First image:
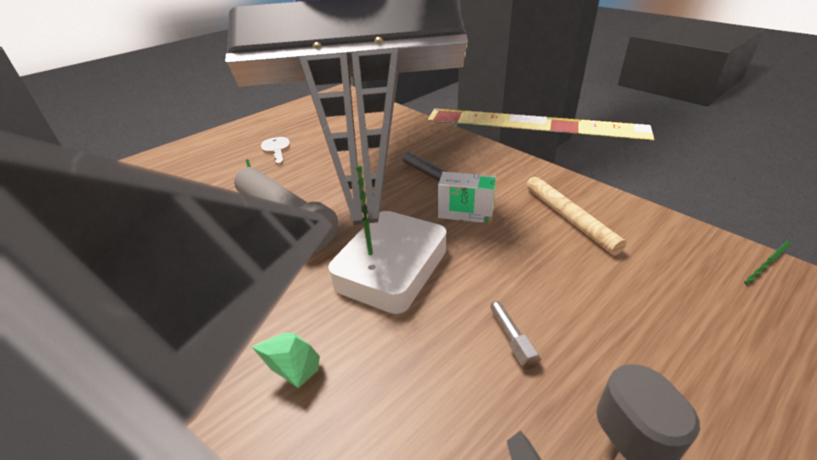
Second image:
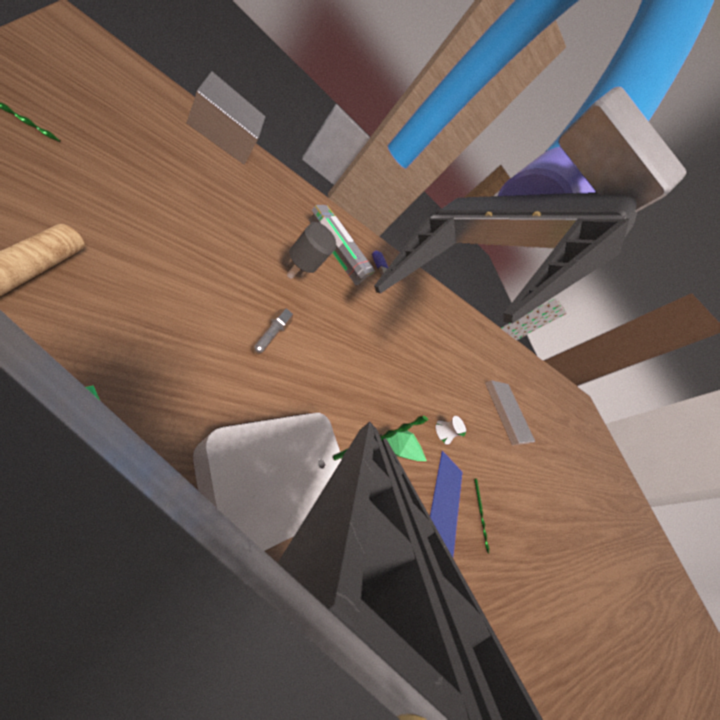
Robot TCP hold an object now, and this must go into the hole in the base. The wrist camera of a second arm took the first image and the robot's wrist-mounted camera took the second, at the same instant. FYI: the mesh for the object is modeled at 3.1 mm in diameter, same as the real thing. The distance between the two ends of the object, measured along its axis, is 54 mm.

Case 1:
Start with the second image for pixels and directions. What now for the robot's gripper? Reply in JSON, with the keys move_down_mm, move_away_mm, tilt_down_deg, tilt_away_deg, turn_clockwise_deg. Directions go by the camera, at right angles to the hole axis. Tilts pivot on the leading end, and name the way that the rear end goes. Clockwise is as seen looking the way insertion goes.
{"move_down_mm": 0.3, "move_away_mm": -0.2, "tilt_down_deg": 0, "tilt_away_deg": 0, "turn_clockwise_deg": 0}
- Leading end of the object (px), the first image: (370, 254)
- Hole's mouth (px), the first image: (371, 267)
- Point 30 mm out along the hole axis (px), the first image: (366, 223)
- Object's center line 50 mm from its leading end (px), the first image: (359, 173)
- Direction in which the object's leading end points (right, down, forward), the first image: [0.05, 0.78, 0.62]
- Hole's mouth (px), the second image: (321, 464)
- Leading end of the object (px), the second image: (334, 457)
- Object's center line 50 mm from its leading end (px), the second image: (417, 421)
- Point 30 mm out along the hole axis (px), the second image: (363, 445)
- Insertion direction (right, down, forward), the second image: [-0.66, 0.46, 0.60]
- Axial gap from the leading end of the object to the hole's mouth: 10 mm
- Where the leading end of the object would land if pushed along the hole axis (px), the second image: (321, 463)
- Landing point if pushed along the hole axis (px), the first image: (372, 267)

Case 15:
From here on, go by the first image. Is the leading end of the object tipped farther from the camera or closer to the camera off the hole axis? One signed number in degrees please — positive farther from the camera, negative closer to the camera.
0.0
